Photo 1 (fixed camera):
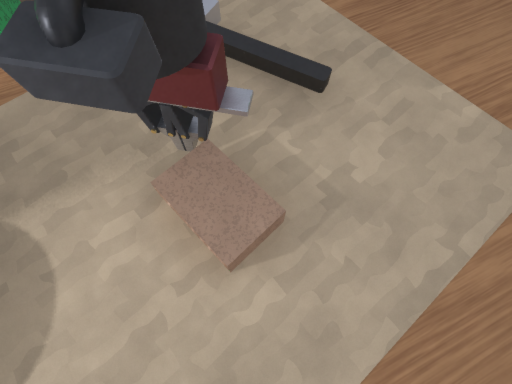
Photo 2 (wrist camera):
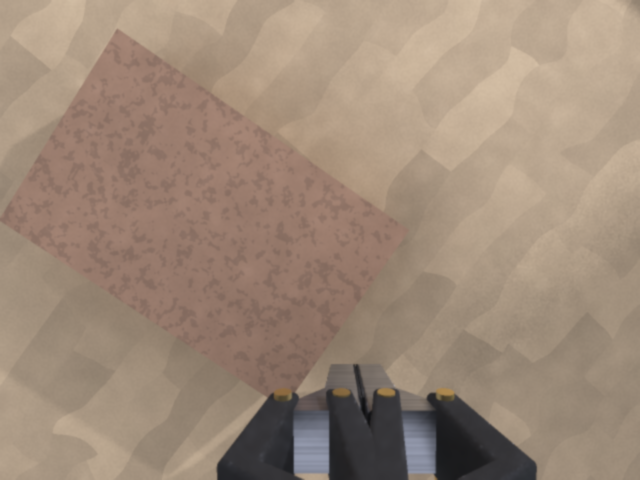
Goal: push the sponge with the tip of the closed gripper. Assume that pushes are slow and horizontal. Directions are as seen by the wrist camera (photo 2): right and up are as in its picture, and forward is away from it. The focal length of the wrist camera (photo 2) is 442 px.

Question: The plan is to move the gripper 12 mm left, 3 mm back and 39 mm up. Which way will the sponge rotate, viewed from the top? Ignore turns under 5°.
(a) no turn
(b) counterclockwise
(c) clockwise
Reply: b

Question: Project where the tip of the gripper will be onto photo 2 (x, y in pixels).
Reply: [318, 269]

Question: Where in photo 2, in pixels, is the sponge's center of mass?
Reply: [215, 222]

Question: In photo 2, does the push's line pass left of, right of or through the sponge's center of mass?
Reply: Right of it
